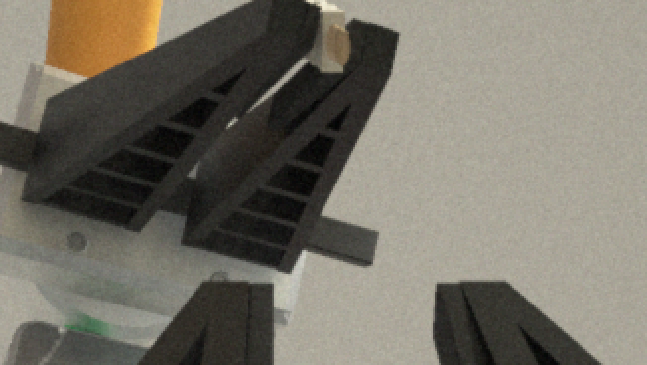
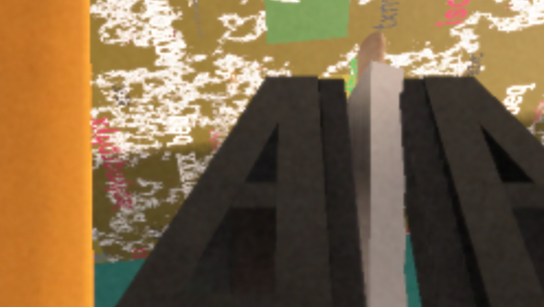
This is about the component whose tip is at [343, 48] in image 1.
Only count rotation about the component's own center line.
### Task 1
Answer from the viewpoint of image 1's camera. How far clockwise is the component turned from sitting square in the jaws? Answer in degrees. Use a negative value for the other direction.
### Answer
-18.3
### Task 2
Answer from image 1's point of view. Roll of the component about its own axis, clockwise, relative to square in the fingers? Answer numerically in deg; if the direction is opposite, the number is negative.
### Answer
-18.3
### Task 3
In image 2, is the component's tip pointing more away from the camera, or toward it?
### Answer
Away
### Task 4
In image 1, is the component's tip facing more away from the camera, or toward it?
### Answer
Toward
